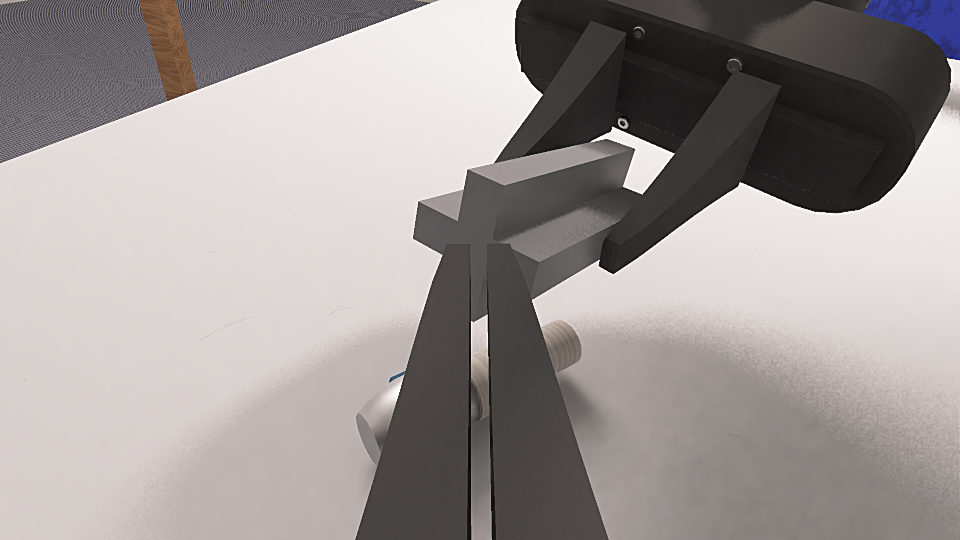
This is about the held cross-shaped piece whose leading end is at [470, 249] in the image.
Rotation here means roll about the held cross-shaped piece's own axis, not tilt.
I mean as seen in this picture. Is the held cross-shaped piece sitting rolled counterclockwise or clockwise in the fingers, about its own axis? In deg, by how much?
4° counterclockwise
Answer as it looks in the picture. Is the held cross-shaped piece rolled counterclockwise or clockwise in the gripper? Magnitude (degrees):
4° counterclockwise
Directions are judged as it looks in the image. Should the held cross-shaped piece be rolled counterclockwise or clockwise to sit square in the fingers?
clockwise
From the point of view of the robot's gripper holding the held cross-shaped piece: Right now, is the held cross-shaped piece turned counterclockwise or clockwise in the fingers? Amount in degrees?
4° clockwise
